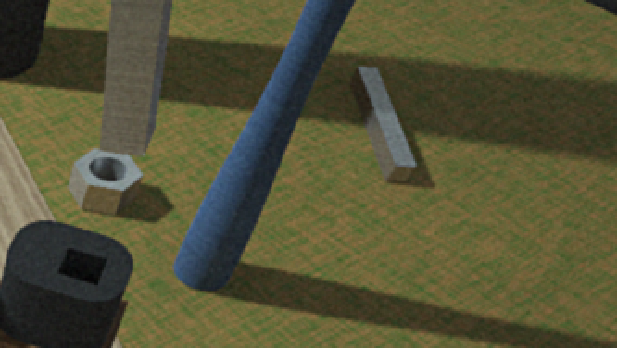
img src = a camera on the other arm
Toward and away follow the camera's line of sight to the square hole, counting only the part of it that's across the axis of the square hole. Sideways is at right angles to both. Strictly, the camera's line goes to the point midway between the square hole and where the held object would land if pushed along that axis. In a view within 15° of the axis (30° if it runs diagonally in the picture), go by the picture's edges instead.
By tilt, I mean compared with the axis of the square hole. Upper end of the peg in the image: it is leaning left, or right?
left
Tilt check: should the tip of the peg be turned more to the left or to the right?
left
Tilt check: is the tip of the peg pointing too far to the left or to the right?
right
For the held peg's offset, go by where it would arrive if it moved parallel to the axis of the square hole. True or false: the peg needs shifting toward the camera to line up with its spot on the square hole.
False
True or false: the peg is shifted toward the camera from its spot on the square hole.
True
